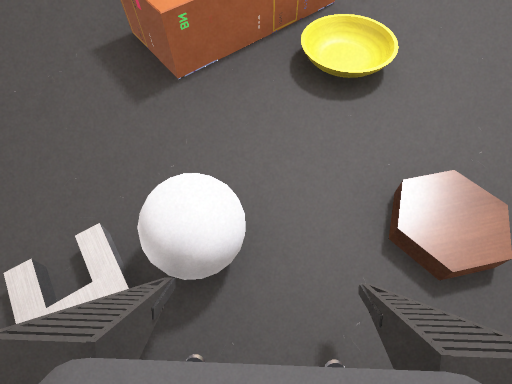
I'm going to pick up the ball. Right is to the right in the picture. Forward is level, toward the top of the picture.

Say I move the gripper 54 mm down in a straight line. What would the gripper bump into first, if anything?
The table
